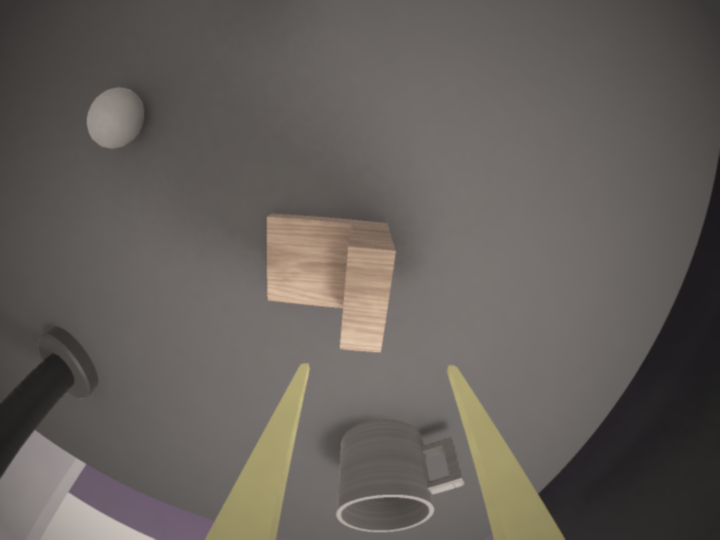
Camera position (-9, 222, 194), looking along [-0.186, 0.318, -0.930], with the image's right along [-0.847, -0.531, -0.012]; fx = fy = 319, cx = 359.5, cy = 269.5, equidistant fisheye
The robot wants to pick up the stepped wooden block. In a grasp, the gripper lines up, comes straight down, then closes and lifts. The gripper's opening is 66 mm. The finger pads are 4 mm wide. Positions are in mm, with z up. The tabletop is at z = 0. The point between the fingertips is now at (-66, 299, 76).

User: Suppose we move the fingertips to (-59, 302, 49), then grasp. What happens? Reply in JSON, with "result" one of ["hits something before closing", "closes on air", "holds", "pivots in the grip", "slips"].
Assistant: {"result": "holds"}

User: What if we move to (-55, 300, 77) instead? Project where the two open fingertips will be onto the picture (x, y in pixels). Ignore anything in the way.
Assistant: (286, 358) and (428, 361)

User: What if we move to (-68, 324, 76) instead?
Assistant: (290, 398) and (418, 402)

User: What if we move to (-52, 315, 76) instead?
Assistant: (269, 373) and (405, 379)
